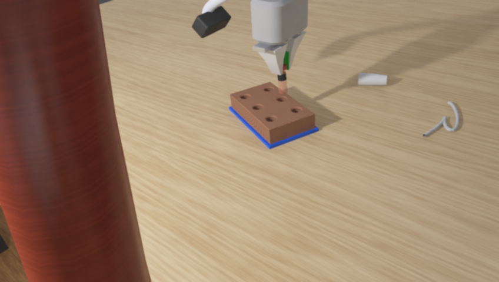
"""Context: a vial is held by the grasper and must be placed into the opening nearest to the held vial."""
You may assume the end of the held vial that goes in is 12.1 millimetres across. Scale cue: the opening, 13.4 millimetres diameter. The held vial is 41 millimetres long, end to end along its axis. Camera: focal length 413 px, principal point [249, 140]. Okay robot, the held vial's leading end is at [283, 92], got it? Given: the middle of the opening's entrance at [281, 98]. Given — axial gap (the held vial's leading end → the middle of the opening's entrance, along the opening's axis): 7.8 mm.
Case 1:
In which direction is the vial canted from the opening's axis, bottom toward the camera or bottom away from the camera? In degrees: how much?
Can't tell exactly from this view: somewhere between 25.0 degrees toward and 3.0 degrees away. A closer look or another angle would help.

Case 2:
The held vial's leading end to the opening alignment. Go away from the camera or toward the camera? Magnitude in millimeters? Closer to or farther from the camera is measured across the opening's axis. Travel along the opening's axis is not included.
Hard to tell from this view: somewhere between 15 mm toward and 1 mm toward. I'd look again from closer, or from another side.
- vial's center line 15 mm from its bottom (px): [282, 82]
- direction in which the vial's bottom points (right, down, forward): [0.13, 0.84, 0.52]
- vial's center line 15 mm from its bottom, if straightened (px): [282, 82]
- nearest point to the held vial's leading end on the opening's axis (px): [281, 93]
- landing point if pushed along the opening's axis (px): [283, 97]
